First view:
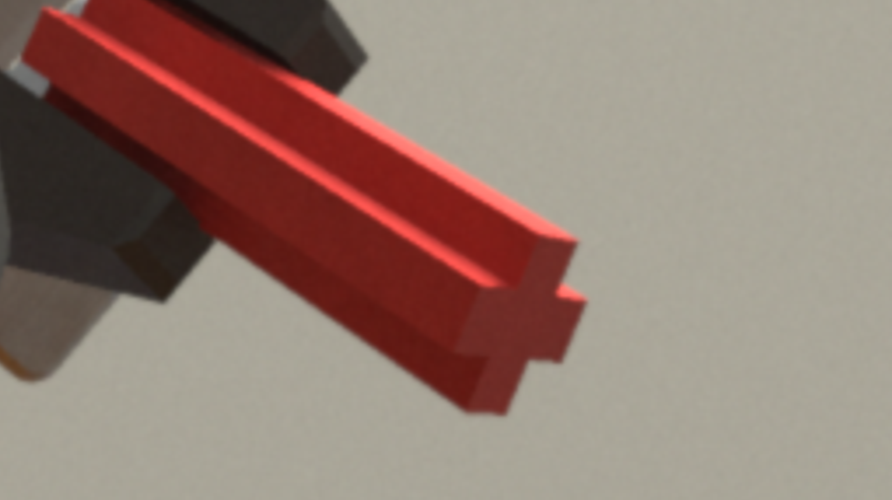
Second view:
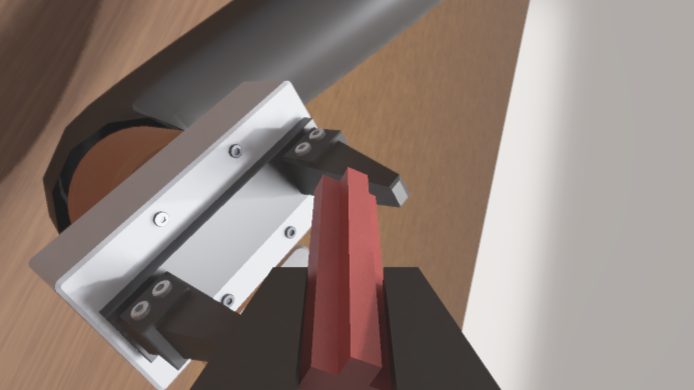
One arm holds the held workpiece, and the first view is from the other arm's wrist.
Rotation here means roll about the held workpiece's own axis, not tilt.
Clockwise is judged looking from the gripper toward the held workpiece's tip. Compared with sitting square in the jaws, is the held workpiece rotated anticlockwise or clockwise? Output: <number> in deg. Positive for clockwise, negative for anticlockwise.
+26
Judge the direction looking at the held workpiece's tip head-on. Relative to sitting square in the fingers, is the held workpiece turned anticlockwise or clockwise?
anticlockwise
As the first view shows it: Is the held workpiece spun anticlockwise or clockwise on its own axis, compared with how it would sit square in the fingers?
anticlockwise
